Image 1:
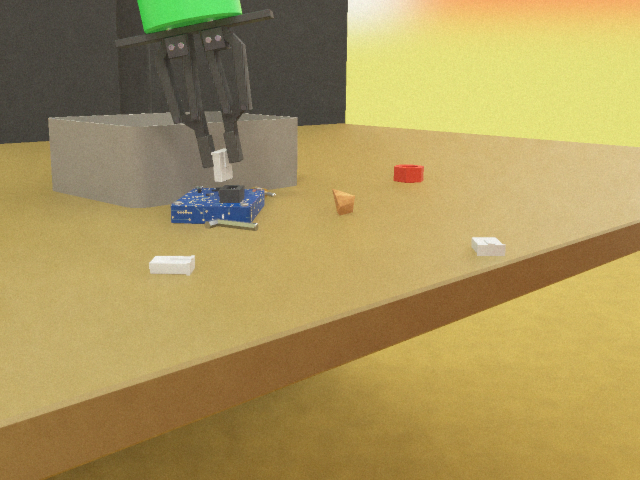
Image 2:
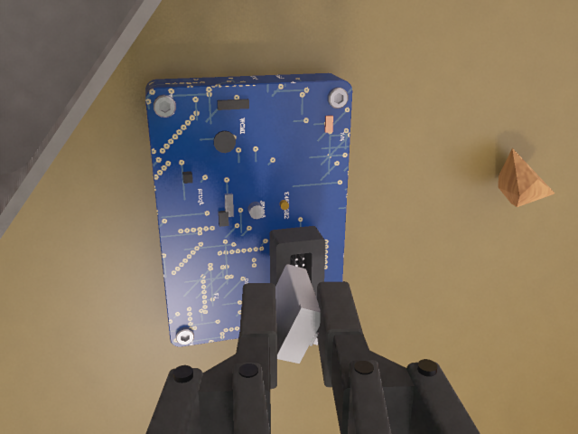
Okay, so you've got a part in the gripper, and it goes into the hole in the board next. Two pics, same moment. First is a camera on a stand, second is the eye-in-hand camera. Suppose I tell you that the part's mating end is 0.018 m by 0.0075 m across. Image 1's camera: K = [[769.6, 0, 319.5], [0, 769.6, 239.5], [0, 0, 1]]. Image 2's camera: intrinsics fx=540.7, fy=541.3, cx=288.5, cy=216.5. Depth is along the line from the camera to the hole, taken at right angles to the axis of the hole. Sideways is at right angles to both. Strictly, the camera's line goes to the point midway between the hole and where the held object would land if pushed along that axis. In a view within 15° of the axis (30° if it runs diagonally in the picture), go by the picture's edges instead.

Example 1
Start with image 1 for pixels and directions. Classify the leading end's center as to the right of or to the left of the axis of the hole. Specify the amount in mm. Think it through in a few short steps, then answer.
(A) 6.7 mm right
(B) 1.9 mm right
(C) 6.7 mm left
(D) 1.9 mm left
Leading end at (223, 179), hole at (231, 187)
Gap along the axis ≈ 6.4 mm
Pushed straight in, it lands at (224, 187)
Its miss has a component of 7.9 px to the left
Scale that way ≈ 1.18 px/mm
Offset = 7.9 / 1.18 = 6.7 mm
So: C
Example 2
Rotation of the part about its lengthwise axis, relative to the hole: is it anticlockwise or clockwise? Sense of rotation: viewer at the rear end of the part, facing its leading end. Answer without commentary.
clockwise
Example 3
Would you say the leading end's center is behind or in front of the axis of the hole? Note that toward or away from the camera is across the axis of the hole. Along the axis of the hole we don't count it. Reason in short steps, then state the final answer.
Image 1: leading end at (223, 179), hole at (231, 187)
Image 2: leading end at (286, 287), hole at (300, 276)
Let g be the gap along the axis, d the offset away from image 1's camera, and s the offset to the right in image 1
s ≈ -6.7 mm
In image 1 it looks 6.6 mm out along the axis: 0.99 g + 0.15 d = 6.6
In image 2 it looks 0.9 mm out along the axis: 0.56 g - 0.8 d + 0.21 s = 0.9
Solving: g = 6.4 mm, d = 1.6 mm
So: behind
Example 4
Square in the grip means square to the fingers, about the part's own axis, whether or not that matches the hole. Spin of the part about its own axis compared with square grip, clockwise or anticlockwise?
clockwise
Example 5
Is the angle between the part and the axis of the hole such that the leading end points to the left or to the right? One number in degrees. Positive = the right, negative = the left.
5
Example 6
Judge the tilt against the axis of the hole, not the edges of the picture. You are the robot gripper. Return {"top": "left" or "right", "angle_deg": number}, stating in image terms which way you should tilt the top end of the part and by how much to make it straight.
{"top": "right", "angle_deg": 5}
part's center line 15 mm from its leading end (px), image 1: (222, 162)
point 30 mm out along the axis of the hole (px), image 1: (231, 152)
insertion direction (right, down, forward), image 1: [-0.01, 0.98, 0.22]
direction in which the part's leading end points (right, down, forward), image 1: [0.06, 0.96, 0.28]
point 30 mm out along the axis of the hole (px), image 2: (326, 326)
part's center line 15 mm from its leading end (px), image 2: (294, 315)
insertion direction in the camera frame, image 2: [-0.24, -0.40, 0.89]
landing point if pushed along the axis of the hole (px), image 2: (281, 278)
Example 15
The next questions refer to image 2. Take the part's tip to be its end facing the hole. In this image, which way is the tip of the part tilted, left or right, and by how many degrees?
Right, 5 degrees
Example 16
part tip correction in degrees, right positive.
-5
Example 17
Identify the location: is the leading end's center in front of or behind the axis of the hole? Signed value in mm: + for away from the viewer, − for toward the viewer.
-3.0
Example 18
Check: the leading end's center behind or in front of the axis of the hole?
in front
